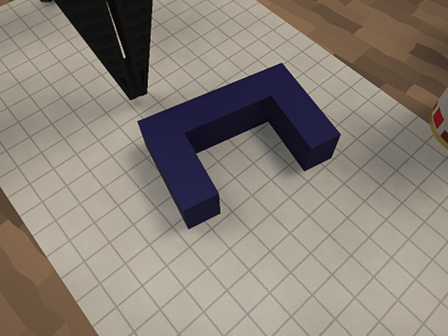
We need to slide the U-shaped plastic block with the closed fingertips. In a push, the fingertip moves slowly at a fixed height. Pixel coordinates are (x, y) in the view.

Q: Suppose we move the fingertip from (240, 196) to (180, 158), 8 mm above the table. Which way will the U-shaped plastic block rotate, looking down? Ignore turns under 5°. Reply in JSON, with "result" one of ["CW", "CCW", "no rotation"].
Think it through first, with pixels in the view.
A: In the view, it goes mostly left.
The center of mass is at (233, 132). Projected to the push's height, it's at (233, 137).
The push's line passes below the center of mass.
Pushing left, below the center of mass, turns it clockwise.
Answer: {"result": "CW"}
